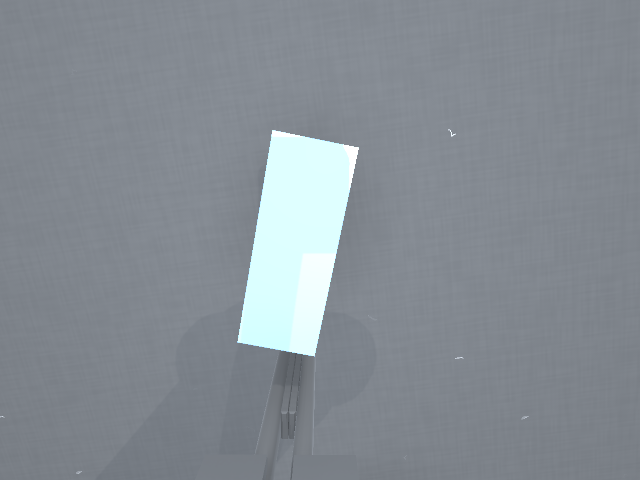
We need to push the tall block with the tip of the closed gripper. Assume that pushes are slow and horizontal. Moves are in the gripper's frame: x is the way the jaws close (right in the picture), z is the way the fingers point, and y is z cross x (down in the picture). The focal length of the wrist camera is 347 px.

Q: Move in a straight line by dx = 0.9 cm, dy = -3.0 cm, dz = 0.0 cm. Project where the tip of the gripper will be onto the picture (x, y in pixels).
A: (317, 291)

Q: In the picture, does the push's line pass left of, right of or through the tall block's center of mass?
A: Right of it

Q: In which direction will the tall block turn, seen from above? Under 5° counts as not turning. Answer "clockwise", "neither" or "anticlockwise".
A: anticlockwise
